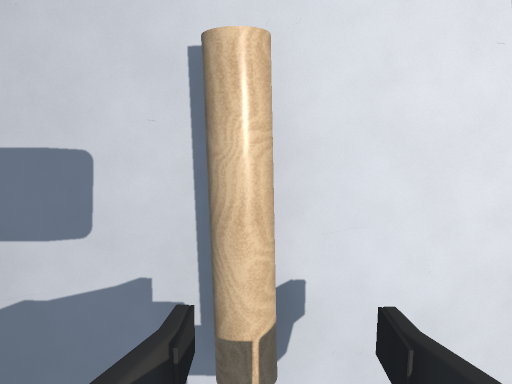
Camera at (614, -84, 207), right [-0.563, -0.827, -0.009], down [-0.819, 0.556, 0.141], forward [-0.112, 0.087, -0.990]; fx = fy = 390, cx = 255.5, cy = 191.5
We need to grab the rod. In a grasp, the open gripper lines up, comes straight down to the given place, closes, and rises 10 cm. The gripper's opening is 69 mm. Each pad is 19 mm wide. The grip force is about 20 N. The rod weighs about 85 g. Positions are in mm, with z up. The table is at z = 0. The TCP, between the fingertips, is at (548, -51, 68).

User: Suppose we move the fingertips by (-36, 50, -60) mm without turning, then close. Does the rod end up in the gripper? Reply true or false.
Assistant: true
